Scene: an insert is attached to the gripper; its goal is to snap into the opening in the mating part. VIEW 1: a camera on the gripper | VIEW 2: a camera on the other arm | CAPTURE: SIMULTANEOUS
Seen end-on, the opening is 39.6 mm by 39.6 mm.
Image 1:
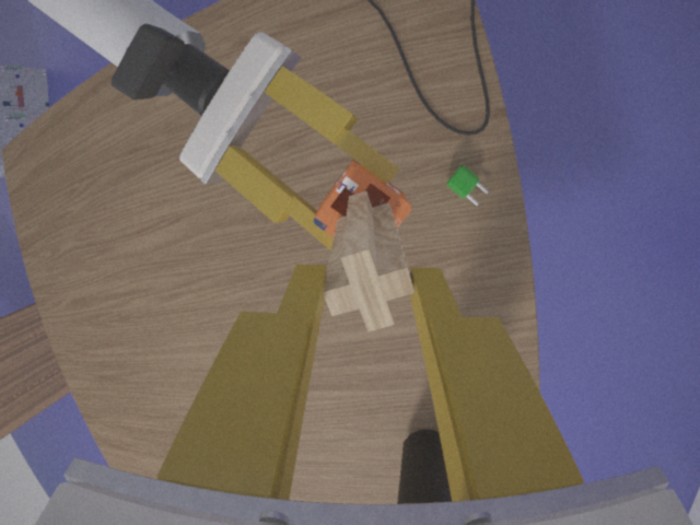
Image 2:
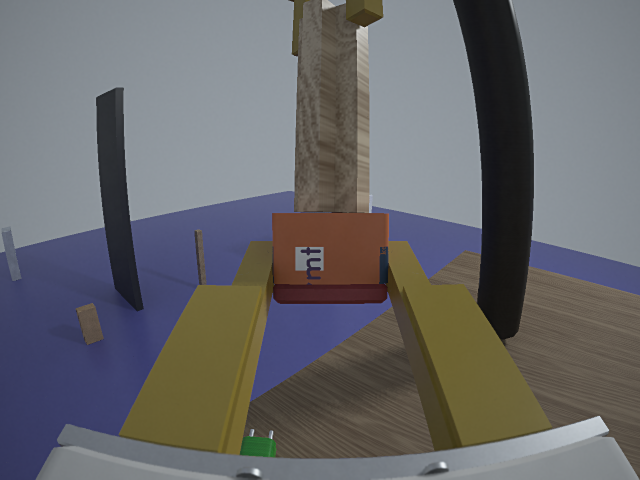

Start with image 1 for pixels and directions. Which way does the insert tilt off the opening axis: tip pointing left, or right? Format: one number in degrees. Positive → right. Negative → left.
1
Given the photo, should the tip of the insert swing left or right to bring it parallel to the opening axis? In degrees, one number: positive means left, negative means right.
1
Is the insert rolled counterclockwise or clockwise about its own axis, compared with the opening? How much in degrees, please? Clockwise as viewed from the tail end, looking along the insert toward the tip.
Clockwise, 35°
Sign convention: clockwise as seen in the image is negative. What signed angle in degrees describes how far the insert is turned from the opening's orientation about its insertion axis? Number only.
-35
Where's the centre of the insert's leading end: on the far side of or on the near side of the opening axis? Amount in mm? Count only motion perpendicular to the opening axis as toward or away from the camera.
Far side, 2.7 mm
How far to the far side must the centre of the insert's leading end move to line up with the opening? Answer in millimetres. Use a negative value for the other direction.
-2.7
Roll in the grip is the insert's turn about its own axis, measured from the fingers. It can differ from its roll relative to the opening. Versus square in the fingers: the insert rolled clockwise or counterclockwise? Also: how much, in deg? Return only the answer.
Counterclockwise, 19°
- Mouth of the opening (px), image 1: (362, 214)
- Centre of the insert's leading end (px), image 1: (366, 218)
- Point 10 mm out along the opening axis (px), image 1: (362, 218)
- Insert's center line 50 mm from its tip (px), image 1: (367, 245)
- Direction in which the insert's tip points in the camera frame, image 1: [0.03, -0.38, 0.92]
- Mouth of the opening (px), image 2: (329, 213)
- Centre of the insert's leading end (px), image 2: (330, 212)
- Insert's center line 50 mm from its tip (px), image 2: (331, 109)
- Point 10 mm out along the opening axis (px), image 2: (329, 191)
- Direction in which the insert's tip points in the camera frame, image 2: [-0.02, 1.00, 0.06]
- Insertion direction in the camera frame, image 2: [0.00, 1.00, 0.06]
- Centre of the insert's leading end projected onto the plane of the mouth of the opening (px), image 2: (330, 213)
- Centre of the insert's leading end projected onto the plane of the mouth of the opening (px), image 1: (366, 218)
